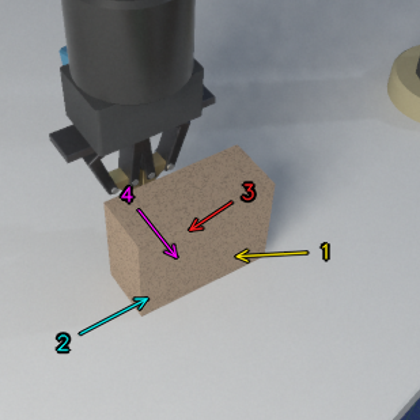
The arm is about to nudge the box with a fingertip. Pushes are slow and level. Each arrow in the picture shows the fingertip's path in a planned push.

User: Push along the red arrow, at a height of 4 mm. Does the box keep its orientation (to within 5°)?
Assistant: Yes
